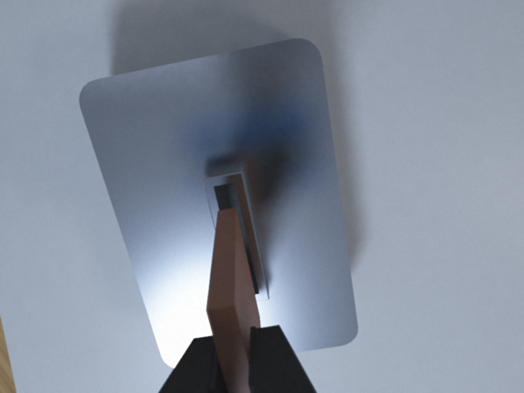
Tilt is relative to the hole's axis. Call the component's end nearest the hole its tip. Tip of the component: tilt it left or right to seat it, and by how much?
Right by 3°
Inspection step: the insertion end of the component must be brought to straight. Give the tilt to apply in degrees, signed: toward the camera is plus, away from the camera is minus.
2°
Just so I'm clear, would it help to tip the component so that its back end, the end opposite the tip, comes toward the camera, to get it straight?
No
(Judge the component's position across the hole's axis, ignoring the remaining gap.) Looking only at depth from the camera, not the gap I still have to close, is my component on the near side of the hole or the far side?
It's on the far side.
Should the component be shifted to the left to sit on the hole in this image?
Yes
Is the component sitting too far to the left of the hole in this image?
No
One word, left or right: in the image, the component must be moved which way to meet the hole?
left
